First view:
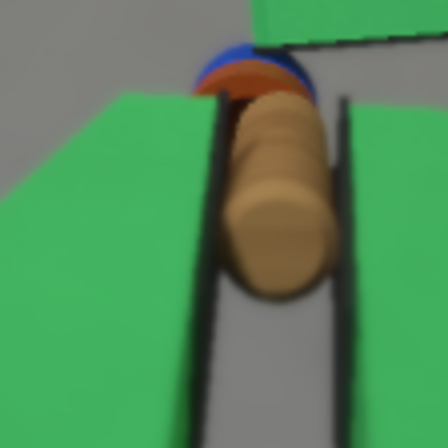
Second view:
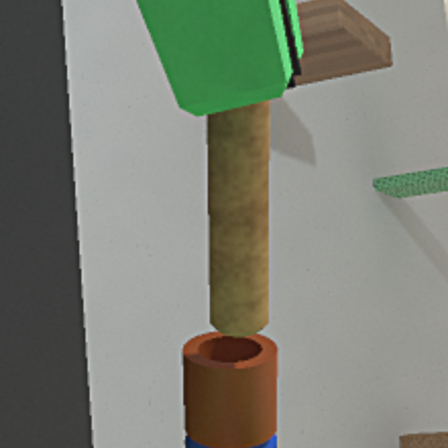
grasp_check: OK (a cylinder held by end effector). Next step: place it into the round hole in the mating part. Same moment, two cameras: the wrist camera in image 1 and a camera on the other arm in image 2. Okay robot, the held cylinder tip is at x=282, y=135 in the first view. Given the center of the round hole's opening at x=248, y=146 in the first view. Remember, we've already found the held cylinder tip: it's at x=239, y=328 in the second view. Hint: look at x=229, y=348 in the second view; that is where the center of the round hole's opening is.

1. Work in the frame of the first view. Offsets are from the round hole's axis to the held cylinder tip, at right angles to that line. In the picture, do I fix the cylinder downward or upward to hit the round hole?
Fix it downward in the picture.
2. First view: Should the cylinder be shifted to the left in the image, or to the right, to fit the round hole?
It should be shifted to the left.
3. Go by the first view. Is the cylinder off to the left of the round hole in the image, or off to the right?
It's off to the right.
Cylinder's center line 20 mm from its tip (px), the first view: x=280, y=181
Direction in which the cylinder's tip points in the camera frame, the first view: [0.04, 0.07, 1.00]
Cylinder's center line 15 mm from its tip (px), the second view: x=238, y=188
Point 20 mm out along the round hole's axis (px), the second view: x=227, y=167
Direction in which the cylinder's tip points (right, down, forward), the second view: [0.02, 0.95, 0.32]
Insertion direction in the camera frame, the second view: [0.02, 0.95, 0.32]
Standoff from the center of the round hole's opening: 3.4 mm
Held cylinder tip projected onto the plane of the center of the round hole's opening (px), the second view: x=239, y=358
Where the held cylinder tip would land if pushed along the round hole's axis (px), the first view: x=282, y=128
